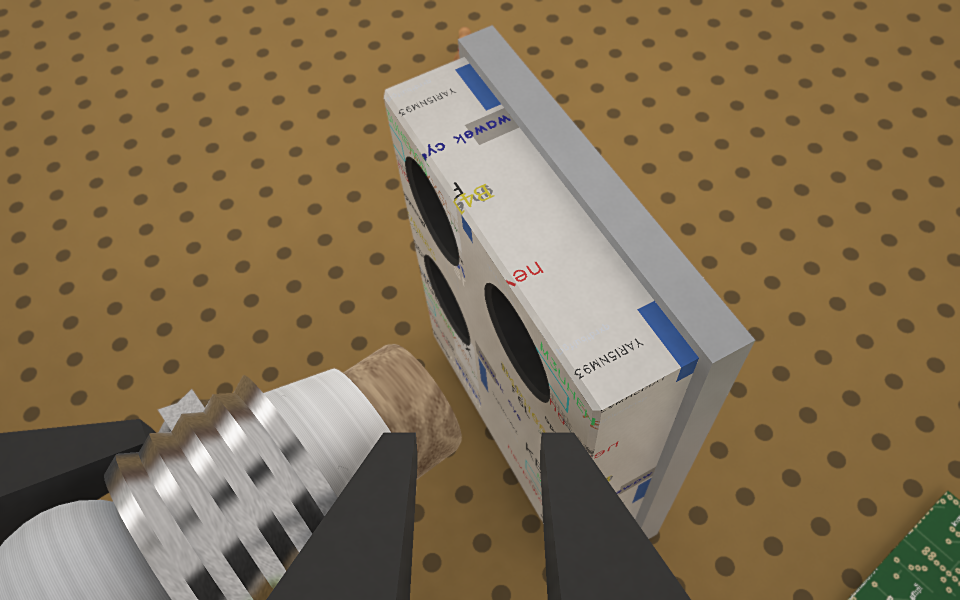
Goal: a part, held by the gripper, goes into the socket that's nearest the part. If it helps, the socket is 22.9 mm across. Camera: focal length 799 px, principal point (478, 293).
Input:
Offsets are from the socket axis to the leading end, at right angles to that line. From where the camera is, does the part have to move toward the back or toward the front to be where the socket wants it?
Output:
back
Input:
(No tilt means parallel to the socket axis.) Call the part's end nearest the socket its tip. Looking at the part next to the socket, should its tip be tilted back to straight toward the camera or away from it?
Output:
Its tip should be tilted back toward the camera.
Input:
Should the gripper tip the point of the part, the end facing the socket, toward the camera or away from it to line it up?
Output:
Toward the camera
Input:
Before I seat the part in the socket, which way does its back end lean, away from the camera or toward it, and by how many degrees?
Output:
Toward the camera, by 9.3 degrees.
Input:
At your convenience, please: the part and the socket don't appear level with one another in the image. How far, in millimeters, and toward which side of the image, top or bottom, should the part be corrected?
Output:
Toward the top, 1 mm
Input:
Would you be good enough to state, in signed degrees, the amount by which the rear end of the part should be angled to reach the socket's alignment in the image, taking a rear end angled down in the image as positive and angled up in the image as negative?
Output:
-7.8°
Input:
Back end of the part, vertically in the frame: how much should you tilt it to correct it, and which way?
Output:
7.8°, up
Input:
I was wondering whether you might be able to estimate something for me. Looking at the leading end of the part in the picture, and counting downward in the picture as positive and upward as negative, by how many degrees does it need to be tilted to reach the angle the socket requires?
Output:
+7.8°
